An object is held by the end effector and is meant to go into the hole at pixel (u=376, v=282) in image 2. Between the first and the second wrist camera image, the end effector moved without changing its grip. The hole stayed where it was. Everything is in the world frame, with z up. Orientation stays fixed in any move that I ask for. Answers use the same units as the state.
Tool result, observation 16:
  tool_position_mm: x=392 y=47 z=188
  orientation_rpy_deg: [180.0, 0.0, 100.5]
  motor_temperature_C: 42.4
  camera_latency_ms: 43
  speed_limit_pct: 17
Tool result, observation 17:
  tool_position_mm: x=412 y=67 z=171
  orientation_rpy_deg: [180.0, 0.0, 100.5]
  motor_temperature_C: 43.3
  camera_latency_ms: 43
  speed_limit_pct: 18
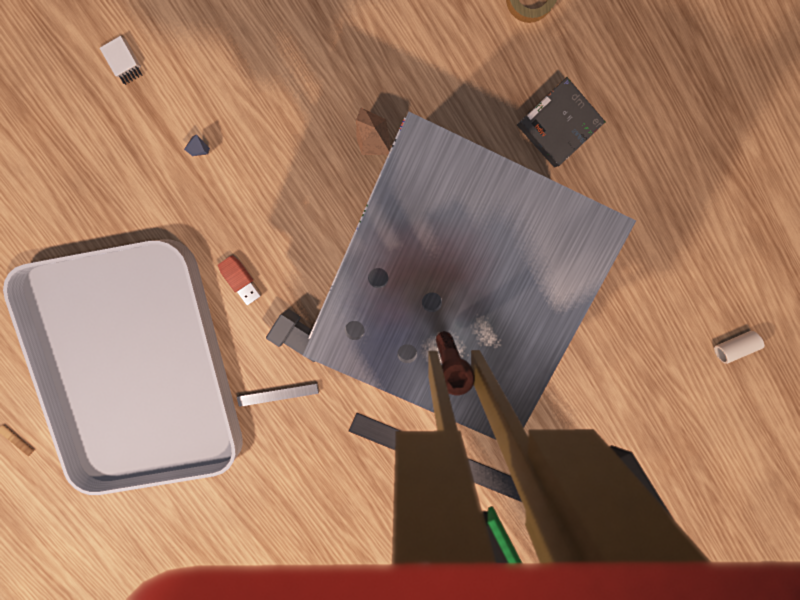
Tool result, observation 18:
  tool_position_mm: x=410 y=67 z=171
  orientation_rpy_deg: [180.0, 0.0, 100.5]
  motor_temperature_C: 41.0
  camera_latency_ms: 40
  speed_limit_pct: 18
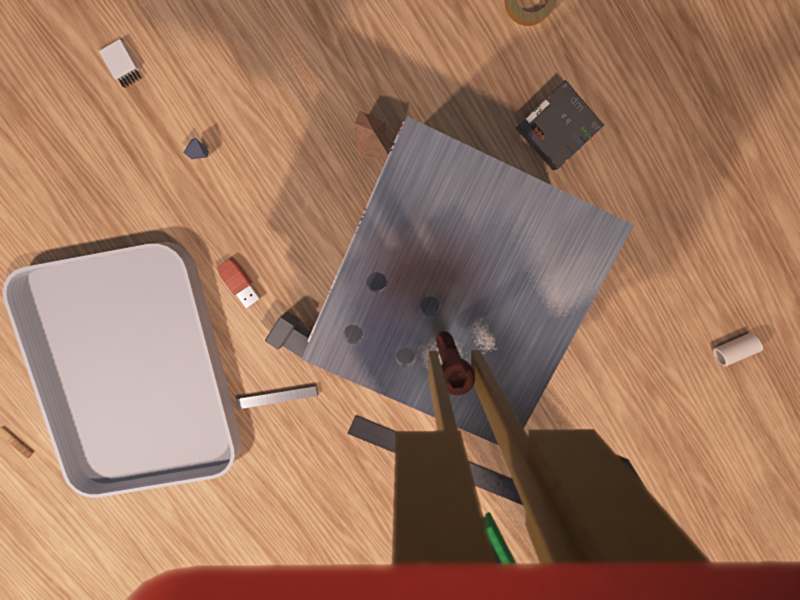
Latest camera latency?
40 ms
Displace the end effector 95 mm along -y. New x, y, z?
x=410 y=-28 z=171
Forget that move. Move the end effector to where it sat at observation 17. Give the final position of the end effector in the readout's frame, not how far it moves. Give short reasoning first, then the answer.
Now at x=410 y=67 z=171
Move by x=2 y=0 z=0
x: 410 + 2 = 412
y: 67 + 0 = 67
z: 171 + 0 = 171
So: x=412 y=67 z=171
